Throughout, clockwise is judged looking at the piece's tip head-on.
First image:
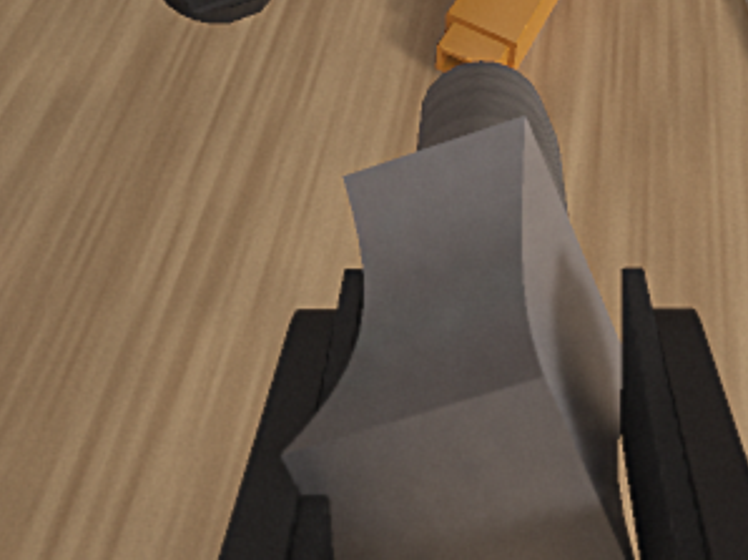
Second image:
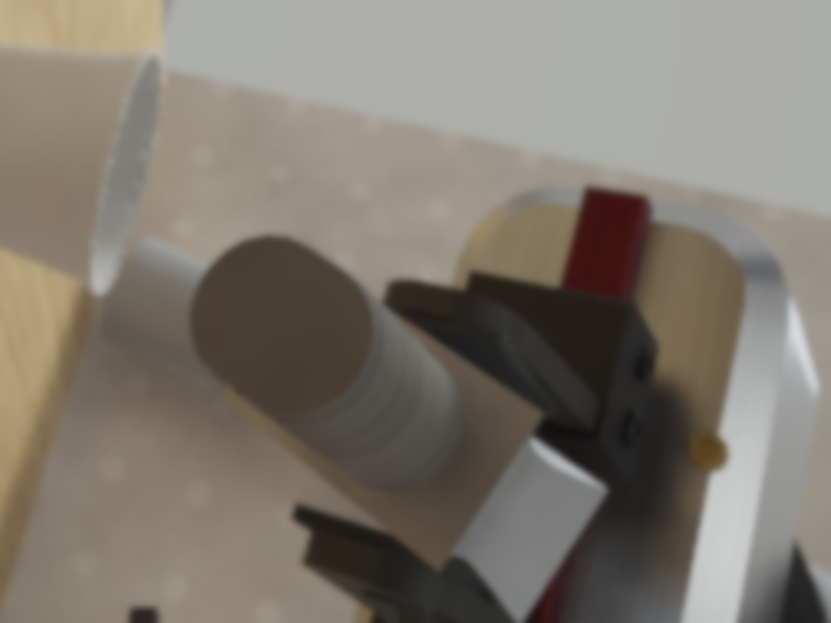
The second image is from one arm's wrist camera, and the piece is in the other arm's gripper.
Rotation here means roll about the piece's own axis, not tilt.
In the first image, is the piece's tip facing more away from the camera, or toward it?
away

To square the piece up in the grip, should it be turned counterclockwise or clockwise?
counterclockwise
